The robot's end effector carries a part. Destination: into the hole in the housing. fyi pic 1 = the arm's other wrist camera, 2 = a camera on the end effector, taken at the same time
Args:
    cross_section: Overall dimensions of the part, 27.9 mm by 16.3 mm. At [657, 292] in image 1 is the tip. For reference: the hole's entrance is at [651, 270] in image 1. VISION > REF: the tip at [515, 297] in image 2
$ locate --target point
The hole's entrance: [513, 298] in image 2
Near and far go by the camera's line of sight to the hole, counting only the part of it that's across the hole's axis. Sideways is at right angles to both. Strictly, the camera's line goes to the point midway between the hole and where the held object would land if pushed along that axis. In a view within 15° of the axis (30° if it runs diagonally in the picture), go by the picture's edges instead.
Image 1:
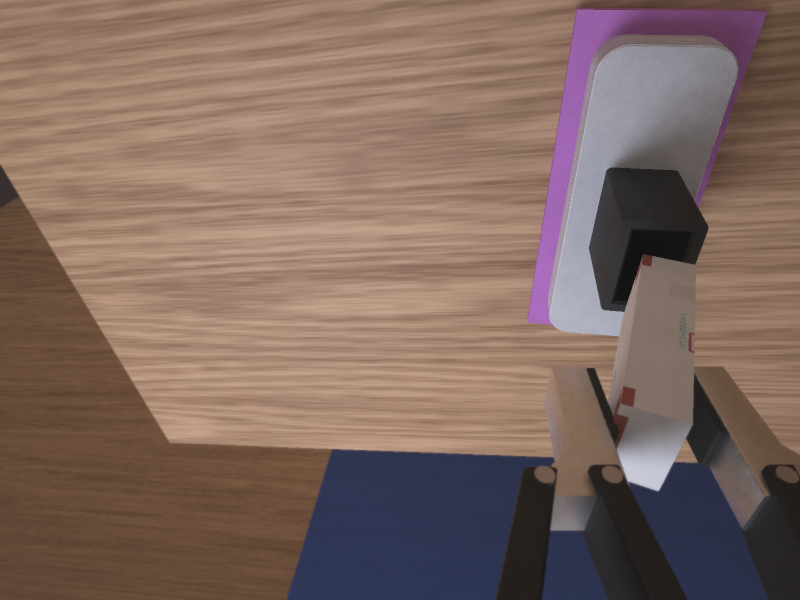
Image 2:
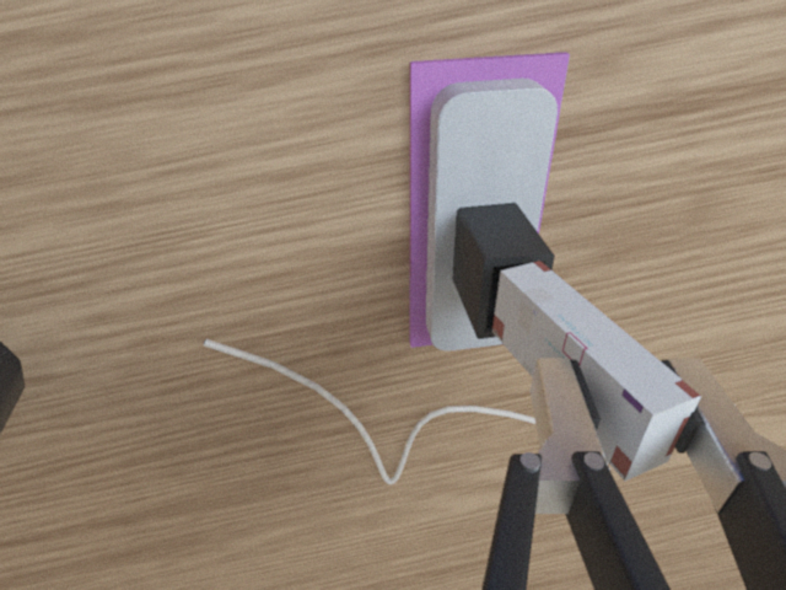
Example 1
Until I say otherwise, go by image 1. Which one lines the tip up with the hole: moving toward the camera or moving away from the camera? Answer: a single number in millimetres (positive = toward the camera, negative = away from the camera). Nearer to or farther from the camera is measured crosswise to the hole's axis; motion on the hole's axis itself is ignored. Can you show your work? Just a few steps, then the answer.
Image 1: tip at [657, 292], hole at [651, 270]
Image 2: tip at [515, 297], hole at [513, 298]
Let g be the gap along the axis, d the offset away from image 1's camera, and s the offset to the right in image 1
s ≈ -0.6 mm
In image 1 it looks 8.1 mm out along the axis: 0.6 g + 0.8 d = 8.1
In image 2 it looks 0.1 mm out along the axis: 0.68 g - 0.73 d - 0.01 s = 0.1
Solving: g = 6.1 mm, d = 5.6 mm
So: 5.6
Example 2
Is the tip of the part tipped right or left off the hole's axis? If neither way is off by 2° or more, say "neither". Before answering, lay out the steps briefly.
Tip at [657, 292]
50 mm back along its center line: [646, 394]
If it were straight, that would be at [694, 402]
The difference has a component of 43.5 px left
At about 3.91 px/mm, that's 43.5 / 3.91 = 11.1 mm
Its rear end leans asin(11.1 / 50) = 13° that way, so its tip points right
So: right
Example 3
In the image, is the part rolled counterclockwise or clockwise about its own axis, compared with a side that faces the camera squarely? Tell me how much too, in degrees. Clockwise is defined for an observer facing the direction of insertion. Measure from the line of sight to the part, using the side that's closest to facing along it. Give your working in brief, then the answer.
Across its tip, its midline runs from [632, 287] to [682, 298]
Square to the camera, that would run from [631, 290] to [683, 295]
So it's rolled about 11° clockwise
So: clockwise, 11°
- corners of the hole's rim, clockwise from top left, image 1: [634, 230], [692, 234], [667, 306], [614, 301]
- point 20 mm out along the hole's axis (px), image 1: [663, 305]
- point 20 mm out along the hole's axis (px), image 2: [532, 332]
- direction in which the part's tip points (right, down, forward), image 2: [-0.39, -0.55, 0.74]
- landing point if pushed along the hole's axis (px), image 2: [510, 288]
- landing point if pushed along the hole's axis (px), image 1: [653, 282]
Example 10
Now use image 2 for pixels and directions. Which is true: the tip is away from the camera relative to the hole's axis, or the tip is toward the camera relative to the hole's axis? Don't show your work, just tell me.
toward
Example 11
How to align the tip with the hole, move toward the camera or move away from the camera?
away
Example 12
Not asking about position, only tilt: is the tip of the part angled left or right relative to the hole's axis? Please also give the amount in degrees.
left, 13°
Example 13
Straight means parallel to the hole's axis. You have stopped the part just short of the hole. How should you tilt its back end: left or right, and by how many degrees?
Left, 13°
